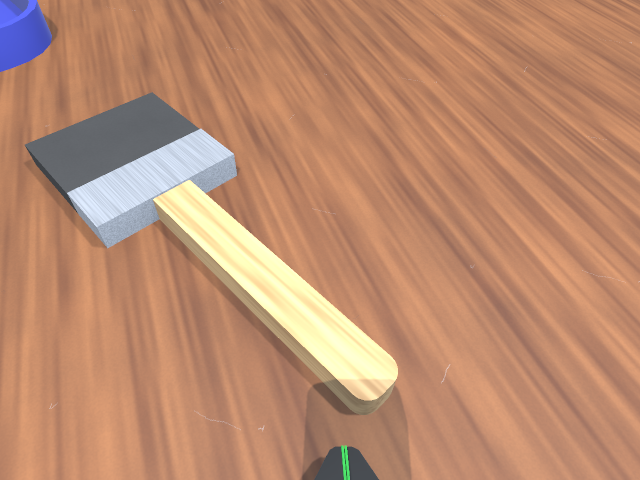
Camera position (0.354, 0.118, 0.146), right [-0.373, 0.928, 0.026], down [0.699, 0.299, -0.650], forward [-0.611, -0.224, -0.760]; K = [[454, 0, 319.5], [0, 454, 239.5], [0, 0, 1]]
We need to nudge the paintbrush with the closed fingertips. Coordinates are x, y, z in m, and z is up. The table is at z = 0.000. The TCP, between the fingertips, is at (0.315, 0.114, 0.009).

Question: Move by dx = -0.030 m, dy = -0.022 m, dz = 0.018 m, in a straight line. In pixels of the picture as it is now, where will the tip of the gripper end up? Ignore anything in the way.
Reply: (313, 309)

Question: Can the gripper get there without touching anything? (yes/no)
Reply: yes
